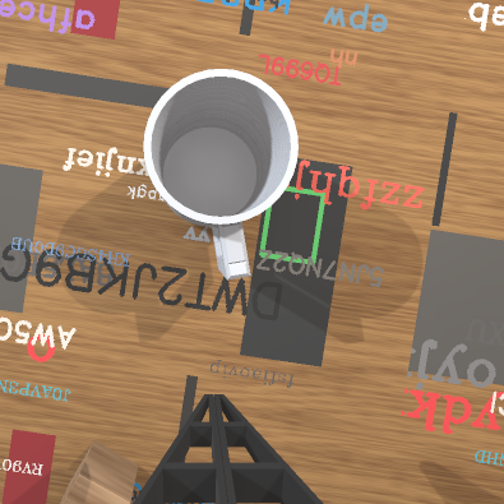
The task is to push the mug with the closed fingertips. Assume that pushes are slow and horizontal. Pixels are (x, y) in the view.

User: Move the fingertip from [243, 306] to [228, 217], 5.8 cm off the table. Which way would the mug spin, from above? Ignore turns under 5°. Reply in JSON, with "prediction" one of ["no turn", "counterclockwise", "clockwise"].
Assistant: {"prediction": "no turn"}
